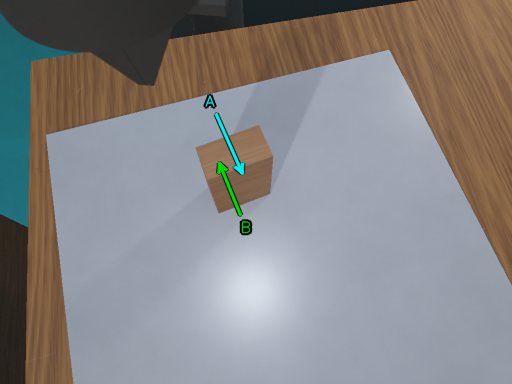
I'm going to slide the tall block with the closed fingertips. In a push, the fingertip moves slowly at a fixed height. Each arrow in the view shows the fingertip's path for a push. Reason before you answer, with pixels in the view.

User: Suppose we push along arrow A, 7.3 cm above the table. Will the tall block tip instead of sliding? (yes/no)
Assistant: Center of mass: (236, 173)
Path: (216, 114) to (242, 172)
The push is 7.3 cm up, and the edge of the base is 1.5 cm past the center of mass.
Tipping takes table friction over about 0.2, and most tables have more.
Answer: yes
